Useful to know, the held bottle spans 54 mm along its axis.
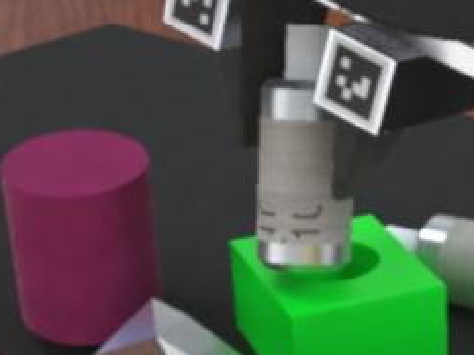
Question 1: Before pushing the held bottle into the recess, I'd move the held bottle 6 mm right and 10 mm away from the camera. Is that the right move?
No. Tilt the held bottle's tail end 5° left and 17° toward the camera, pivoting on its leading end. Then make that move, and guide it straight in.
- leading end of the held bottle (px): [303, 267]
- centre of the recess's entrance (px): [330, 260]
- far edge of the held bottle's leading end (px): [302, 261]
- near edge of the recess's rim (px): [332, 281]
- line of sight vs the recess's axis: 66°
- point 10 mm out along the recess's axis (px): [328, 221]
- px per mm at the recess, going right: 4.3
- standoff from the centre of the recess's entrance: 4 mm
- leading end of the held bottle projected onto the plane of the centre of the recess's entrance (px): [304, 281]
